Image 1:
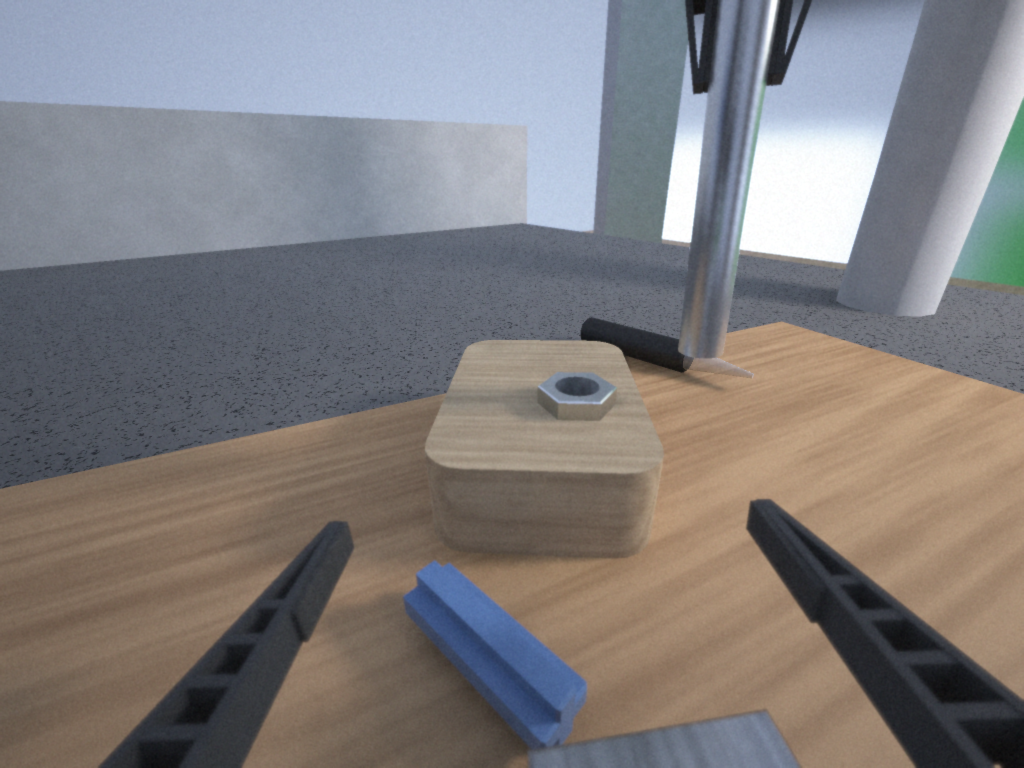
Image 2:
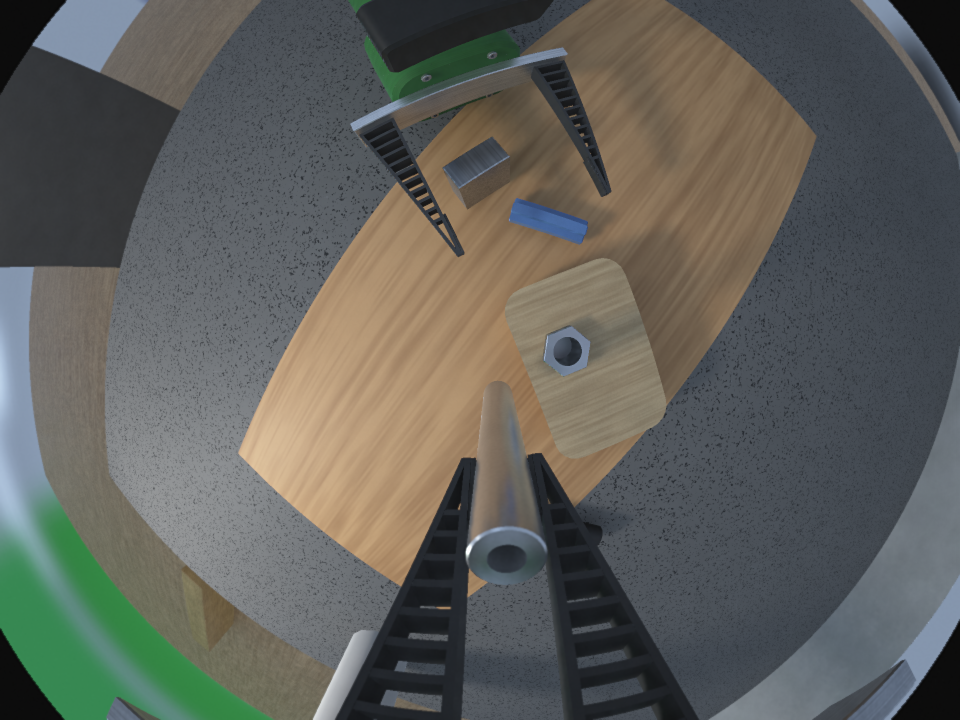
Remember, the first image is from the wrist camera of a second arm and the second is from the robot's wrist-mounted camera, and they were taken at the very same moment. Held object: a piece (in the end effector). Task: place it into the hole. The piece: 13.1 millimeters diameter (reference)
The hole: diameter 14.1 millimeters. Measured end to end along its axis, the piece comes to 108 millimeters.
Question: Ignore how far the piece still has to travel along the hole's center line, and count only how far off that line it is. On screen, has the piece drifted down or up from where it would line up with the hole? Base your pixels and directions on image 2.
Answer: Down
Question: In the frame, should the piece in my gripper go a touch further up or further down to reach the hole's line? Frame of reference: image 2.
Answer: up
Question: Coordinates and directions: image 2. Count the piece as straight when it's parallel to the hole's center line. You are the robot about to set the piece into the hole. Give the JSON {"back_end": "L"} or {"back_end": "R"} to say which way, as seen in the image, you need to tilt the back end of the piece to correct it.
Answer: {"back_end": "L"}
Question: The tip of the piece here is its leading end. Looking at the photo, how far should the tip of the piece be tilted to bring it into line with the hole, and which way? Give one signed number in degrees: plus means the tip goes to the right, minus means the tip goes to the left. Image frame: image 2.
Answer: 2.4°
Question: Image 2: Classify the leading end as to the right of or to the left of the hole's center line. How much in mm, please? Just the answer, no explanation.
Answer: left, 33.0 mm
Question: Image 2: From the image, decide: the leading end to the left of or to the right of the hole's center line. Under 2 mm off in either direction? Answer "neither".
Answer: left
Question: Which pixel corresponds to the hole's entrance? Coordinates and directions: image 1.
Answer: (577, 386)
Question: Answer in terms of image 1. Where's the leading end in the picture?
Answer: (700, 350)
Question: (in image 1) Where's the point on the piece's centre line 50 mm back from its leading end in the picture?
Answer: (724, 173)
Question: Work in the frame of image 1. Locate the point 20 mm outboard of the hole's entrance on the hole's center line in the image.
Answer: (580, 325)
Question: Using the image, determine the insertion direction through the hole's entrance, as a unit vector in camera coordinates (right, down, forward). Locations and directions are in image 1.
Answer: [0.01, 0.90, 0.44]
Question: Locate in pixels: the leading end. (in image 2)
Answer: (497, 394)
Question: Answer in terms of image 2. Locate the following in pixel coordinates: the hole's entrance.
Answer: (567, 351)
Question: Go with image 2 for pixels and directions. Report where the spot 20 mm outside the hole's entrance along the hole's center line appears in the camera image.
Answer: (576, 357)
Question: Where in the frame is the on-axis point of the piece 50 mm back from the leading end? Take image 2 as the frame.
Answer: (500, 433)
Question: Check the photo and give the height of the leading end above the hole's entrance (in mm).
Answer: 10.7 mm
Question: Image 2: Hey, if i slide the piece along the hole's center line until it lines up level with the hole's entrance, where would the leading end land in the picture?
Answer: (498, 389)
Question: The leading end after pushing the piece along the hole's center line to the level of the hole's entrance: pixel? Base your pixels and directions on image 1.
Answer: (694, 381)
